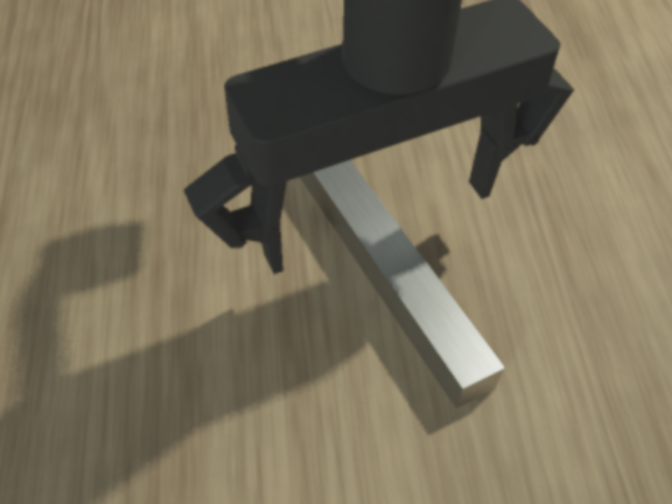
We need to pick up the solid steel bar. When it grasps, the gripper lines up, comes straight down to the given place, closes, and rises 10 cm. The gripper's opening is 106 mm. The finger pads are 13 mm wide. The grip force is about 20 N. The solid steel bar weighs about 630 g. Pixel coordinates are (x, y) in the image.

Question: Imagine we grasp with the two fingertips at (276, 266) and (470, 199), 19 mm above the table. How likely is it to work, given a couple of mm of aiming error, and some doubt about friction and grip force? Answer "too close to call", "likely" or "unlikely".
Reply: too close to call
